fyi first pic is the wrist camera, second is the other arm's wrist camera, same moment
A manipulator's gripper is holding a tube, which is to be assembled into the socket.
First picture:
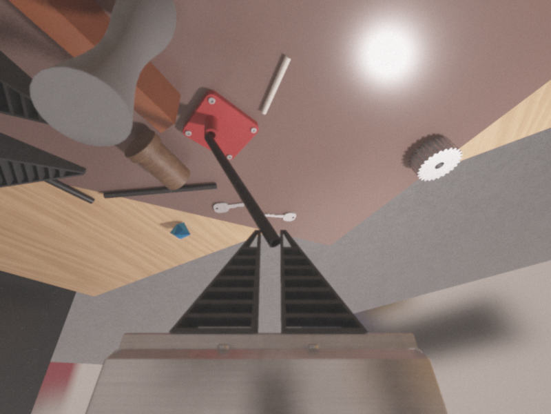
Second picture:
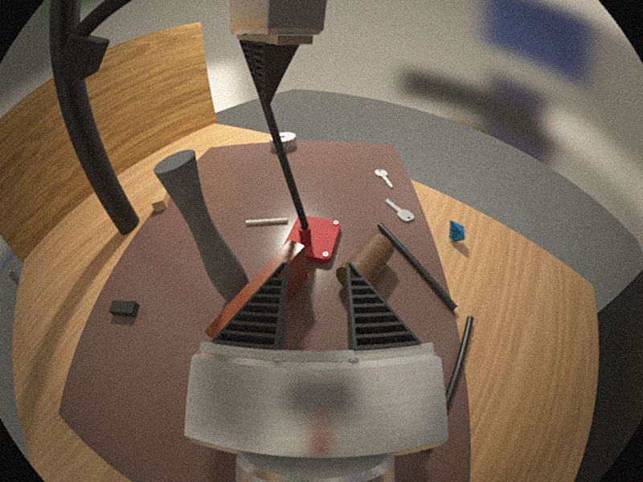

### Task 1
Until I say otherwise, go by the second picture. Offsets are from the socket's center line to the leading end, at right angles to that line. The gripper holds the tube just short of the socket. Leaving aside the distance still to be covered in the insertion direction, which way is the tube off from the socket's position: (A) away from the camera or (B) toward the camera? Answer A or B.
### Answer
B
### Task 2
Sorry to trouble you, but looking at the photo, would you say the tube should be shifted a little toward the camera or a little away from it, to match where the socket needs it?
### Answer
away
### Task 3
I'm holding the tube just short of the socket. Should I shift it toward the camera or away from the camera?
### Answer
I should shift it away from the camera.
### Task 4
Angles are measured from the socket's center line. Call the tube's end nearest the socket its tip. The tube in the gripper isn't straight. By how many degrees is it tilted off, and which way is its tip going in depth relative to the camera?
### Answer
15°, tip toward the camera
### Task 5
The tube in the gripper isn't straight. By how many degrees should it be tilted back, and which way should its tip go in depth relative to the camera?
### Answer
15°, tip away from the camera
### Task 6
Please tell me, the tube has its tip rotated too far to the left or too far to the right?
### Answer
Too far to the right.
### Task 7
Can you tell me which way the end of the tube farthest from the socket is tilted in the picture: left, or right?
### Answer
Left
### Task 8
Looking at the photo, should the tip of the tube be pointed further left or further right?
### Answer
It should be pointed further left.
